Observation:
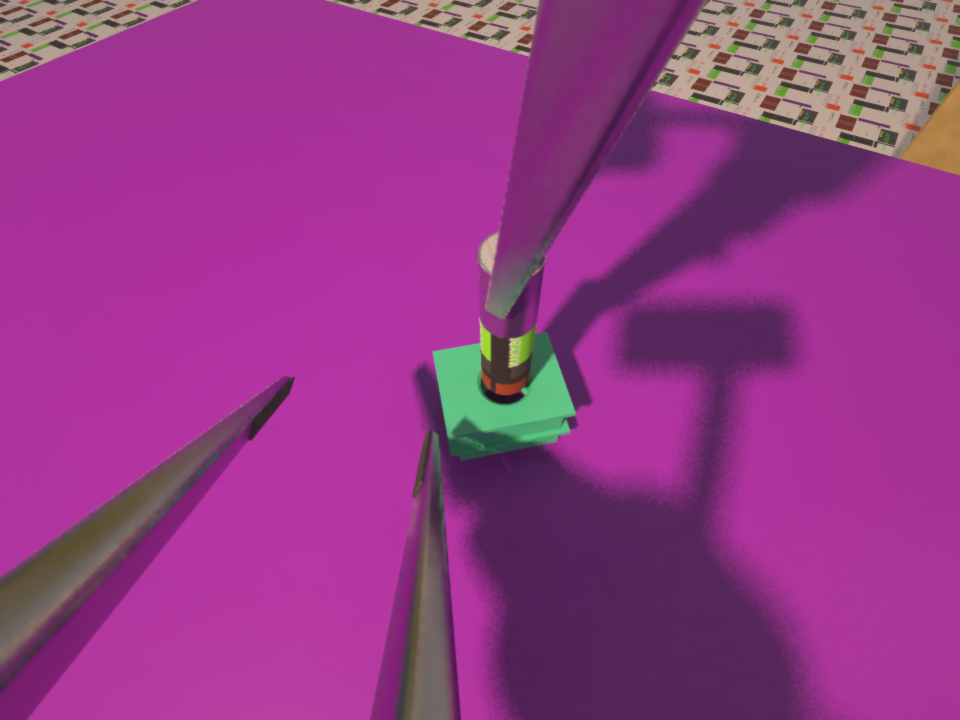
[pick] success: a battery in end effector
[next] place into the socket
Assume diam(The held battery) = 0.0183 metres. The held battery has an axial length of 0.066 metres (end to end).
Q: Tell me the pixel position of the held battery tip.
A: (505, 374)

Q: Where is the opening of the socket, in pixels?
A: (504, 381)

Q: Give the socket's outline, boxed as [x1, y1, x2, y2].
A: [480, 361, 529, 402]

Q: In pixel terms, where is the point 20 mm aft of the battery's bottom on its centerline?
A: (506, 345)

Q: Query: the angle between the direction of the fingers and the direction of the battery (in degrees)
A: 13.1

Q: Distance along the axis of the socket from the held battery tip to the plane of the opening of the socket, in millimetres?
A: 5.1 mm

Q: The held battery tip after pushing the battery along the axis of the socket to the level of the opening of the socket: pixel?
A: (505, 381)

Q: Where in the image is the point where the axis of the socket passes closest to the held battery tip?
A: (505, 374)

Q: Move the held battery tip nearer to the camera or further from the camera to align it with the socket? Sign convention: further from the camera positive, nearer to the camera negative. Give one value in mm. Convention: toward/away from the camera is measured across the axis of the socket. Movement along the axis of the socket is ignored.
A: 0.0

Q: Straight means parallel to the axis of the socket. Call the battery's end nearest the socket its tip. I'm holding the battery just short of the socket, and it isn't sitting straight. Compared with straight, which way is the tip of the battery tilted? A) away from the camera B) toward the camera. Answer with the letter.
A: A
